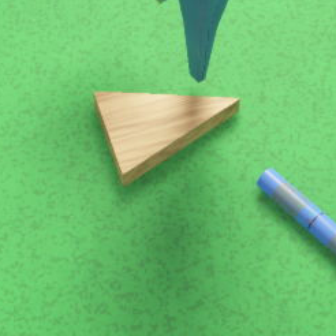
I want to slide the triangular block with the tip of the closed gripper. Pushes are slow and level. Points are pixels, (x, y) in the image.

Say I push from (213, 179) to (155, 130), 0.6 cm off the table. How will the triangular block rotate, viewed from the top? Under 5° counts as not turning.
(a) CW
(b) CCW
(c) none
c
